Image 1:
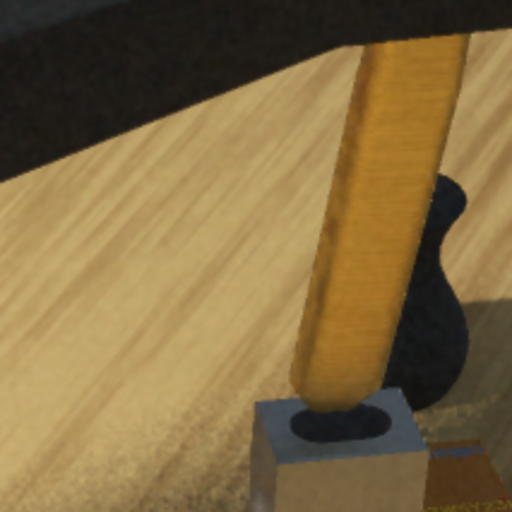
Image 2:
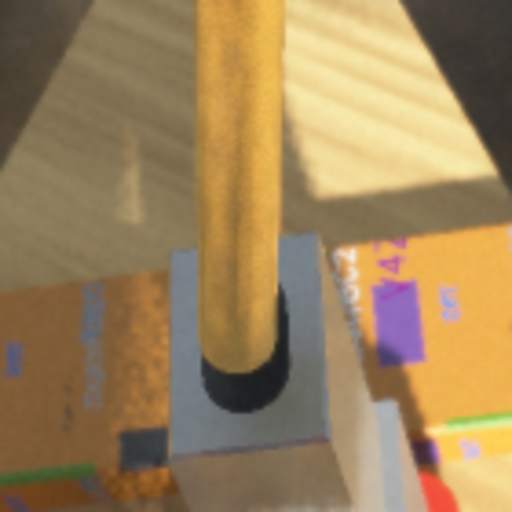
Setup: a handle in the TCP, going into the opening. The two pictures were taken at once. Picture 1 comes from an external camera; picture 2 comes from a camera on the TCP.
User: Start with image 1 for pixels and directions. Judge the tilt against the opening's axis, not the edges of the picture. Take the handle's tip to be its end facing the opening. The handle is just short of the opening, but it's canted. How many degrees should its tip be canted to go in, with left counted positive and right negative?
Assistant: -6°

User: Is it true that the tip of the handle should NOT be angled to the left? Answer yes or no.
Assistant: yes

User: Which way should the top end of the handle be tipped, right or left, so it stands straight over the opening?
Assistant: It should be tipped left.

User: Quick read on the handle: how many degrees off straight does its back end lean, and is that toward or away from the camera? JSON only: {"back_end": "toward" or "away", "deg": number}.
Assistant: {"back_end": "toward", "deg": 11}

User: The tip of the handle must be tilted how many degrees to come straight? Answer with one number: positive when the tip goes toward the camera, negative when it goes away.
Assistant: +11°

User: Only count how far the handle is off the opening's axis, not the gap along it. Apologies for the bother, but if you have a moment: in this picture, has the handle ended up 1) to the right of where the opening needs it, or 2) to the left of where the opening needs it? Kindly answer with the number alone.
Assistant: 2

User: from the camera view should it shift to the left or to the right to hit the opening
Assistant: to the right
